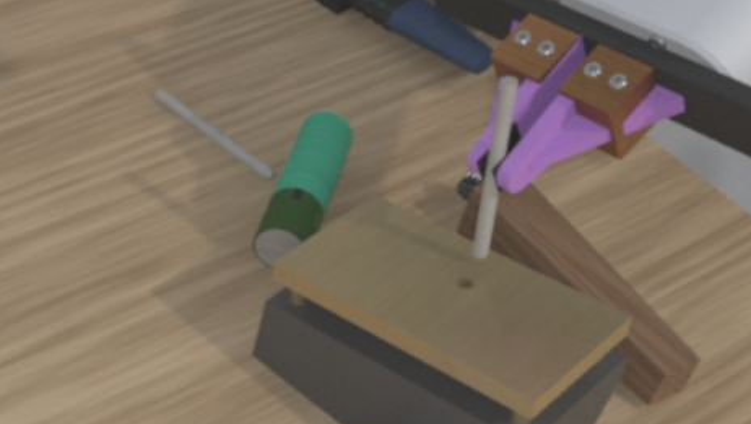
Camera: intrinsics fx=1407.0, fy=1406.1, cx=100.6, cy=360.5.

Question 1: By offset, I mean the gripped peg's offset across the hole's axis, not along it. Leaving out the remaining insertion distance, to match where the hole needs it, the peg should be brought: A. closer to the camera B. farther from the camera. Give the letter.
A
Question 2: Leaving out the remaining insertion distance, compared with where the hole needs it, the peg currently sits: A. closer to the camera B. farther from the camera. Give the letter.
B
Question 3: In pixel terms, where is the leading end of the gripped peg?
(479, 257)
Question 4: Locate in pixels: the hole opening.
(465, 283)
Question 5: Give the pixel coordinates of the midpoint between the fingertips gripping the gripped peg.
(488, 177)
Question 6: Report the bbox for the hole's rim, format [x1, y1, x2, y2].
[456, 278, 473, 288]
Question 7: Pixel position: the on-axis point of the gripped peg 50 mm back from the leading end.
(505, 102)
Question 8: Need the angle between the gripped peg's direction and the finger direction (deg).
62.4°
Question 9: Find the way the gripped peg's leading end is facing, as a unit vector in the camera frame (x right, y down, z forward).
[0.04, 0.76, 0.65]
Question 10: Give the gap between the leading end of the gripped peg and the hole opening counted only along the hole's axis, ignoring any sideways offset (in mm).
3 mm
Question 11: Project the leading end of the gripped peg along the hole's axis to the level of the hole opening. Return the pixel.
(478, 265)
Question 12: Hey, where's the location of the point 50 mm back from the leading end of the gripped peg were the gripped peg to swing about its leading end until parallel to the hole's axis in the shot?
(505, 102)
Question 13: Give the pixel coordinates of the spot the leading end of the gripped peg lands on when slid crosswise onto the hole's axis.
(466, 276)
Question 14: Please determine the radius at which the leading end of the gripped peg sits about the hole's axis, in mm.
10 mm
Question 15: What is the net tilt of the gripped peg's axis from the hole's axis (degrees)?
0.0°
